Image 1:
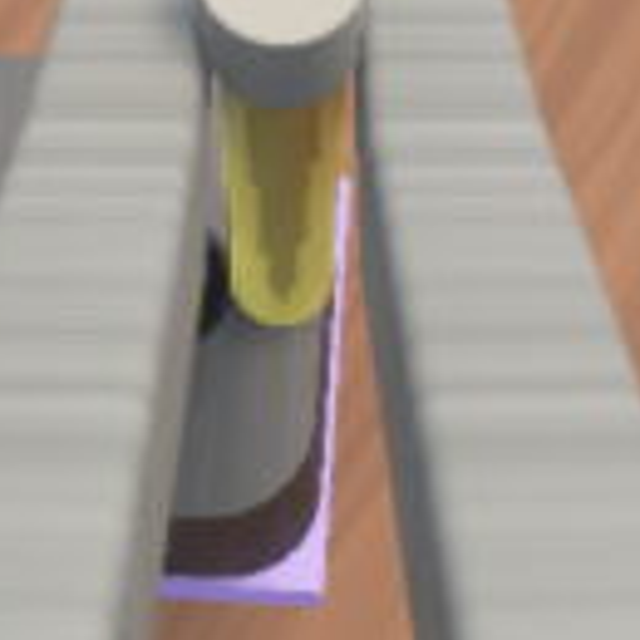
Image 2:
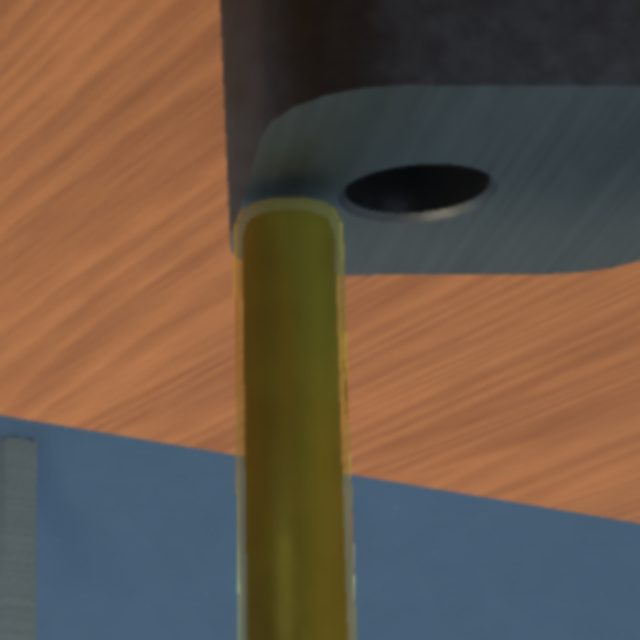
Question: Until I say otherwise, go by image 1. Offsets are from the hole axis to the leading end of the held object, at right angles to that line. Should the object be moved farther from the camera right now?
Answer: Yes
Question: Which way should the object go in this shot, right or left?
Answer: It should go left.
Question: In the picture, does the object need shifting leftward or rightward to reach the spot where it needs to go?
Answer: It needs shifting leftward.
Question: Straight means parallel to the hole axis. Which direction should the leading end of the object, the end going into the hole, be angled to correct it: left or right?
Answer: right
